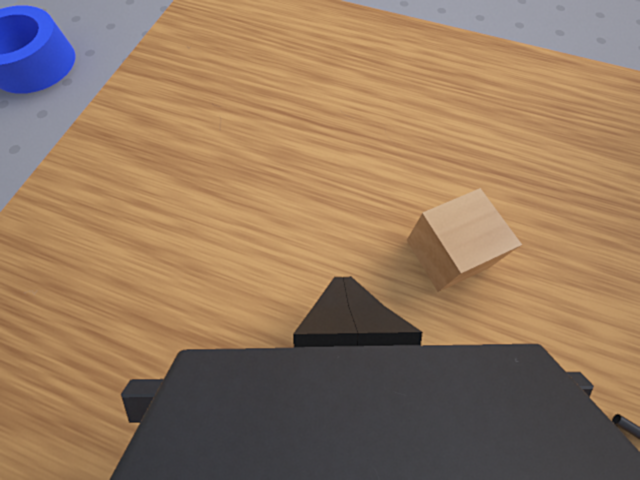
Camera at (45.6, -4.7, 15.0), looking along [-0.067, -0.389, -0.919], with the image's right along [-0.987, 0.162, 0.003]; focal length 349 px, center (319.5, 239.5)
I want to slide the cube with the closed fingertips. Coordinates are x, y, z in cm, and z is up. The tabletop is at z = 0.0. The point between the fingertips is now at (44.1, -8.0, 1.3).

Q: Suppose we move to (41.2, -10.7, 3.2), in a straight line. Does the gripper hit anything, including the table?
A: No

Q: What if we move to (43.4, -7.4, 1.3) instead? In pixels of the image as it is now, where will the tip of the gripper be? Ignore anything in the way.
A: (361, 304)

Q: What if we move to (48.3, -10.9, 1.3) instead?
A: (232, 243)

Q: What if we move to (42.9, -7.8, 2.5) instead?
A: (375, 286)

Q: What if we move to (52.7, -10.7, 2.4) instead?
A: (109, 254)

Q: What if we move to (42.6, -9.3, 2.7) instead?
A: (377, 245)
